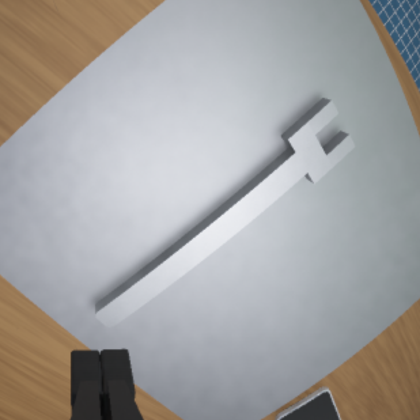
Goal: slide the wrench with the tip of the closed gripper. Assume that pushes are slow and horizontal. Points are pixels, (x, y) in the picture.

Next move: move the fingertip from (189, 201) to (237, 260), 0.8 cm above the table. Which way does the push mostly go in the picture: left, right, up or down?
down

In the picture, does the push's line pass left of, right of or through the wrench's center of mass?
Left of it

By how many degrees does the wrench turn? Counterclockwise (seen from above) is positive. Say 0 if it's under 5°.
28
